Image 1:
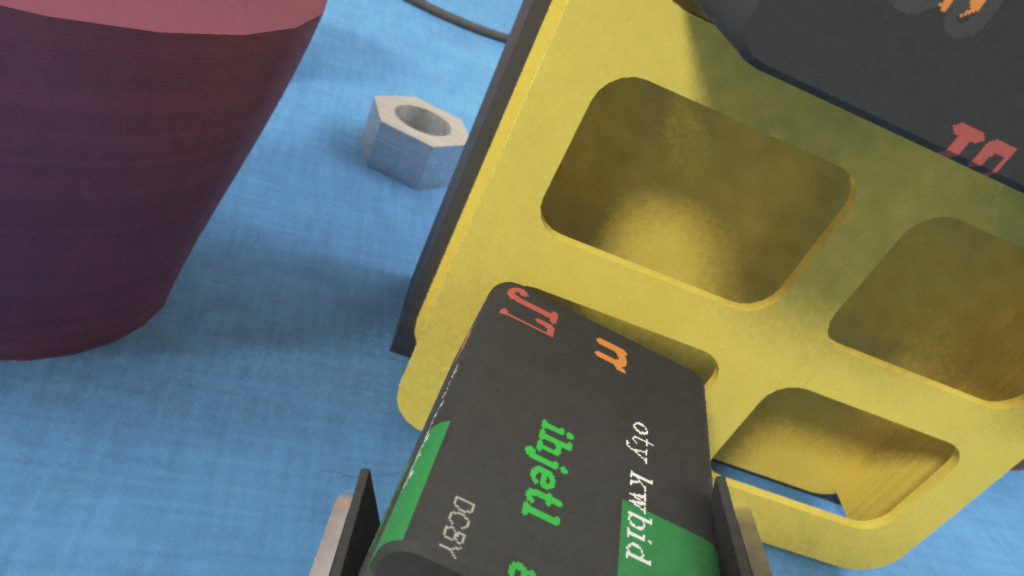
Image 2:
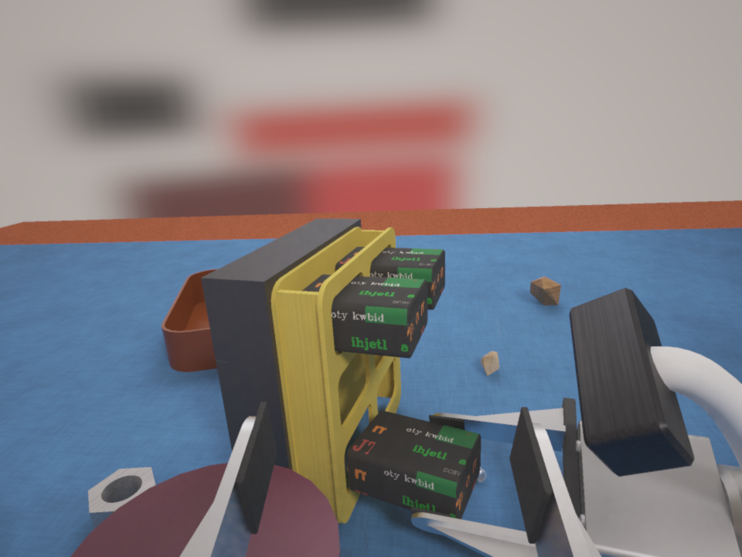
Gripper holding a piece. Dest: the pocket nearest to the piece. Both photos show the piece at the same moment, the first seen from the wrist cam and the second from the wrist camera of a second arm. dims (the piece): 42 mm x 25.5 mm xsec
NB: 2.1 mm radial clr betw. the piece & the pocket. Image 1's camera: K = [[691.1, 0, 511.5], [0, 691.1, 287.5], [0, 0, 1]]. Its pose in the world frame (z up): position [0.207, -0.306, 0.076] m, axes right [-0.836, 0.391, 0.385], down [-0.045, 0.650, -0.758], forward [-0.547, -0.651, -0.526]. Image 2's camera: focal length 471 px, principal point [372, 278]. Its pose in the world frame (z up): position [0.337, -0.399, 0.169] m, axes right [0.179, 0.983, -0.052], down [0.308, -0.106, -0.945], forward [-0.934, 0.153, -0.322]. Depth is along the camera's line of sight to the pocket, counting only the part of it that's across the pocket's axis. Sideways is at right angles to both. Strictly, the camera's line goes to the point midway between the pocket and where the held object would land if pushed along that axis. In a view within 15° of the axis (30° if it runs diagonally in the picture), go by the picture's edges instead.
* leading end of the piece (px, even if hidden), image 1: [574, 375]
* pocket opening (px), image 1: [585, 376]
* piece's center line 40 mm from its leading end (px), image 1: [541, 553]
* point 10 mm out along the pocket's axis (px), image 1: [588, 413]
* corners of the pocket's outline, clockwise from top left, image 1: [504, 276], [731, 361], [653, 460], [447, 391]
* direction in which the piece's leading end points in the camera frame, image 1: [0.19, -0.49, 0.85]
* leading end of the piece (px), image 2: [366, 447]
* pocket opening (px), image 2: [360, 446]
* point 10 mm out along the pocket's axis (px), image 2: [377, 449]
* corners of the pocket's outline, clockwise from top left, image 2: [371, 399], [373, 442], [347, 498], [343, 451]
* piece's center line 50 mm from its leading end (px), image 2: [456, 473]
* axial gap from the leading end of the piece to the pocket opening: 5.1 mm
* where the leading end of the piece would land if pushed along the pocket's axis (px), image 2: [357, 446]
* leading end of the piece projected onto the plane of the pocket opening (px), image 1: [573, 358]
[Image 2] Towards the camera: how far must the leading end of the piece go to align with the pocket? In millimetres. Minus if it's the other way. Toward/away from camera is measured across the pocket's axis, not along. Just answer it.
-5.1
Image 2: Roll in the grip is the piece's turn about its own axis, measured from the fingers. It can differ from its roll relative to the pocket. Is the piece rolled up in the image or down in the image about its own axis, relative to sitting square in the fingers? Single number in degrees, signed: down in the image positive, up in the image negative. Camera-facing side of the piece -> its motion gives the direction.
-26
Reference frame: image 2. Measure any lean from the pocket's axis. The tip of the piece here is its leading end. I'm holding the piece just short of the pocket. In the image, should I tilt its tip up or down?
Down
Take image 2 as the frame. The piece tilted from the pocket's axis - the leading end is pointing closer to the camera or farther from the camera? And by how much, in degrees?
farther, 7 deg
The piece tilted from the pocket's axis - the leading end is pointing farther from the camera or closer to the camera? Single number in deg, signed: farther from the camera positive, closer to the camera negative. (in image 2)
7
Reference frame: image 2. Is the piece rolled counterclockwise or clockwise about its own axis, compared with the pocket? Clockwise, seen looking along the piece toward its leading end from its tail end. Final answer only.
clockwise
